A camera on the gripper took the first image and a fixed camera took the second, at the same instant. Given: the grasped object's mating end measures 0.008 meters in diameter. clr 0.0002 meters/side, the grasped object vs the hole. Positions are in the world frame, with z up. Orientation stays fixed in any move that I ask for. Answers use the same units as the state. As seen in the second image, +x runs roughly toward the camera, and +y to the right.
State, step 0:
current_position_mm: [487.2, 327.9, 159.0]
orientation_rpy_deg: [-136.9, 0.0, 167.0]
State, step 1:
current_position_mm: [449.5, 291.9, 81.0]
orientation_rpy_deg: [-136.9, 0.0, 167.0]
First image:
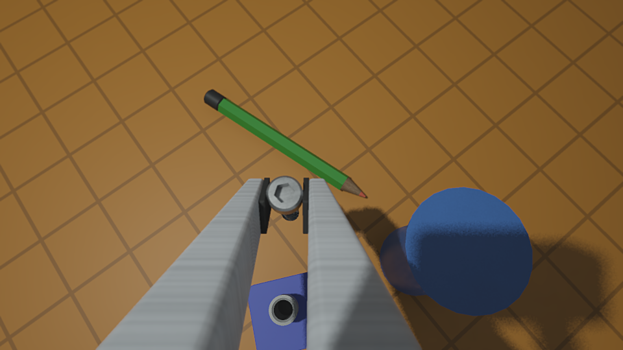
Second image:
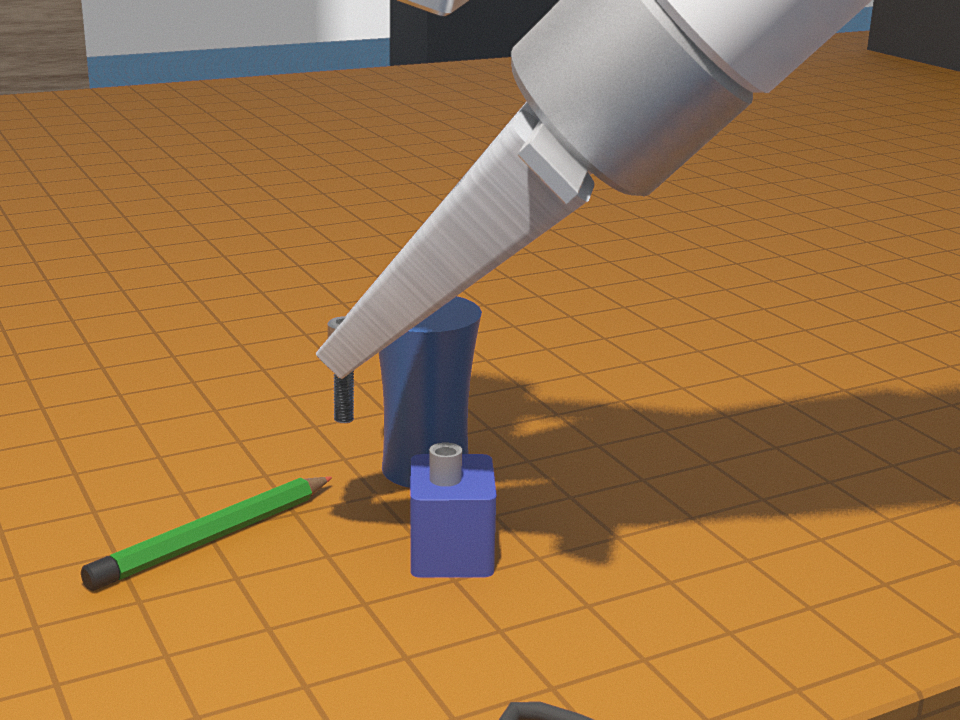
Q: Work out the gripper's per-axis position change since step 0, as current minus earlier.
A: [-37.7, -36.0, -78.0]

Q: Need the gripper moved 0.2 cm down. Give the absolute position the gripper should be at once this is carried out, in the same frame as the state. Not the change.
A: [449.5, 291.9, 79.0]

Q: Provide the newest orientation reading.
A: [-136.9, 0.0, 167.0]

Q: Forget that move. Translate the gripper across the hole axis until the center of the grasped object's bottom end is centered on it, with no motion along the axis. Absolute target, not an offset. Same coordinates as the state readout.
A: [461.6, 331.5, 81.0]
